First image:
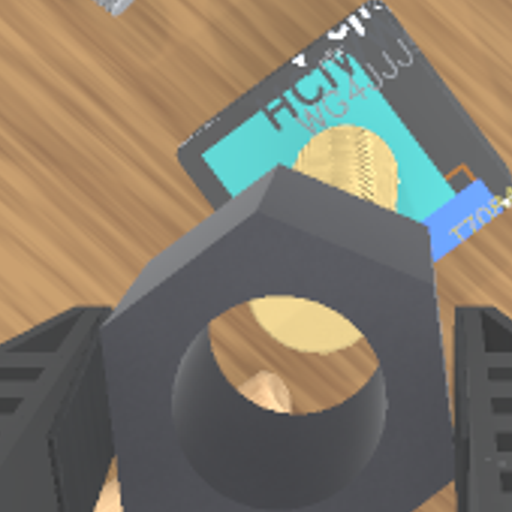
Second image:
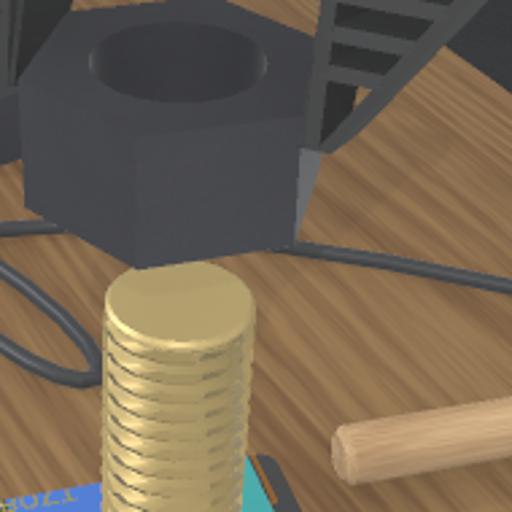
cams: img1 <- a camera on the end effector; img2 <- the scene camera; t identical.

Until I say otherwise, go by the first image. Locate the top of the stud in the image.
[316, 282]
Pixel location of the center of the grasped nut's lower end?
[299, 324]
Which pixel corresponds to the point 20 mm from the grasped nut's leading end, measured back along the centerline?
[279, 401]
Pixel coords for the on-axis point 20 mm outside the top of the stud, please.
[299, 340]
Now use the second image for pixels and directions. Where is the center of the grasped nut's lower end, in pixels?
[176, 187]
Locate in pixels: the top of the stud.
[180, 298]
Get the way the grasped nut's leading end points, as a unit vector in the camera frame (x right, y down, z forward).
[-0.03, 0.84, 0.55]
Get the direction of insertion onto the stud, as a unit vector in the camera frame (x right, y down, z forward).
[-0.05, 0.83, 0.55]
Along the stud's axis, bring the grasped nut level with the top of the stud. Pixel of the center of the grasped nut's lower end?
[172, 309]
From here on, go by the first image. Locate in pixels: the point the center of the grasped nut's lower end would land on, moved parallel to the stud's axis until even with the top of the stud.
[317, 263]
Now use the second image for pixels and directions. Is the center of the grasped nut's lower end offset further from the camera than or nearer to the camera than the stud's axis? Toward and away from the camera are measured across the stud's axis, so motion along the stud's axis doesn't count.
Nearer
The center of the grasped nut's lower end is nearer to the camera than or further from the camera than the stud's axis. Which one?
Nearer
